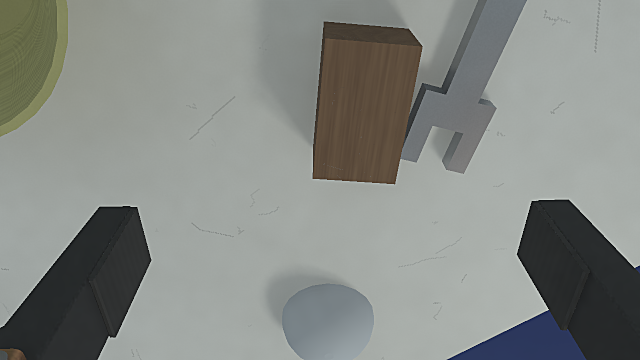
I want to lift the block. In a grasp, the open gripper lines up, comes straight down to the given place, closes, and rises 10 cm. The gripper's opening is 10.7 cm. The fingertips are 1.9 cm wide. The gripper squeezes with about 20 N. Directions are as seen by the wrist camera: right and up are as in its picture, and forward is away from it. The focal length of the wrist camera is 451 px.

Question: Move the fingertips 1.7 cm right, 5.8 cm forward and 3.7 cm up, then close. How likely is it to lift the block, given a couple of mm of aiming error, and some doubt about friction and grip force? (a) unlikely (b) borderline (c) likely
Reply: a

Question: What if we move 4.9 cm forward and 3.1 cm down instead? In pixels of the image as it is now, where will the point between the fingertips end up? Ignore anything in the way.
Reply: [330, 296]

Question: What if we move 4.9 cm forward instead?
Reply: [330, 217]
